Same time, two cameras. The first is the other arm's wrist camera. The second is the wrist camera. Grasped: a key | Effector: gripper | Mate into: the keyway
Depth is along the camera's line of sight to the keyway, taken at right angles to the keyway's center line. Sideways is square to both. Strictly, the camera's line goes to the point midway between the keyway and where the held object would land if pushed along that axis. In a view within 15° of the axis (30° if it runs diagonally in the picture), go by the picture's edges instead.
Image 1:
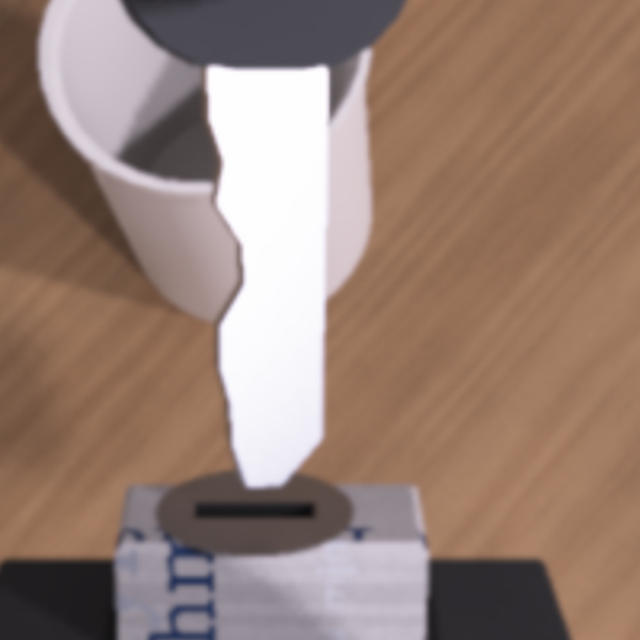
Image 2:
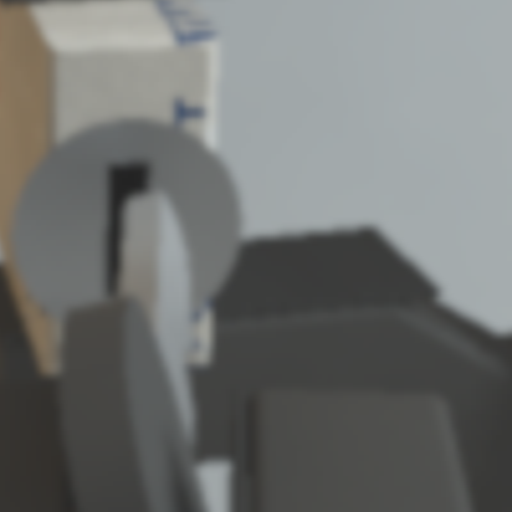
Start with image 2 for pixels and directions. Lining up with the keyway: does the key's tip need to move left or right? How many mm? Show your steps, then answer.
Tip at (163, 239), keyway at (127, 229)
Gap along the axis ≈ 3.0 mm
Pushed straight in, it lands at (154, 221)
Its miss has a component of 27.6 px right
Scale that way ≈ 16.9 px/mm
Offset = 27.6 / 16.9 = 1.6 mm
Final answer: 1.6 mm left
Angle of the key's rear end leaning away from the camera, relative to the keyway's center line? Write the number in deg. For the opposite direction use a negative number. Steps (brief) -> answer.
Tip at (163, 239)
30 mm back along its center line: (154, 457)
If it were straight, that would be at (276, 459)
The difference has a component of 50.6 px closer to the camera
At about 18.12 px/mm, that's 50.6 / 18.12 = 2.8 mm
Its rear end leans asin(2.8 / 30) = 5° that way, so its tip points farther from the camera
Final answer: -5
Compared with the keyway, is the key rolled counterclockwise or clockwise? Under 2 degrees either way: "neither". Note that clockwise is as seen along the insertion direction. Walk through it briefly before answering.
Across its tip, its midline runs from (146, 244) to (180, 235)
Matched to the keyway, that would run from (146, 239) to (181, 240)
So it's rolled about 16° counterclockwise
Final answer: Counterclockwise
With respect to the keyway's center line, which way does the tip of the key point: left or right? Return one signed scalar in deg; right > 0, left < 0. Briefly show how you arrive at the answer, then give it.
Tip at (163, 239)
30 mm back along its center line: (154, 457)
If it were straight, that would be at (276, 459)
The difference has a component of 107.8 px left
At about 20.49 px/mm, that's 107.8 / 20.49 = 5.3 mm
Its rear end leans asin(5.3 / 30) = 10° that way, so its tip points right
Final answer: 10
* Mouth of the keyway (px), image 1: (254, 511)
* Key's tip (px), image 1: (260, 482)
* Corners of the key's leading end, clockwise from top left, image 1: (239, 479), (272, 477), (281, 484), (247, 486)
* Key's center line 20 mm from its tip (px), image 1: (262, 186)
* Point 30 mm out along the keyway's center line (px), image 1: (252, 82)
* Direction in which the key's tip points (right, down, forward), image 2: [0.01, -0.36, 0.93]
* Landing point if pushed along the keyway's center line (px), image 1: (260, 521)
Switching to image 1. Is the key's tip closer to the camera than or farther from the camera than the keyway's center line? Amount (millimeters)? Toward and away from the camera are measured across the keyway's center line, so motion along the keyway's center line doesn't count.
1.6 mm closer
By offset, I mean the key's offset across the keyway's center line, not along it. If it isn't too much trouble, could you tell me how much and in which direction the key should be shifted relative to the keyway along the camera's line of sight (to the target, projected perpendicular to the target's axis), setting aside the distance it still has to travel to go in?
1.6 mm away from the camera
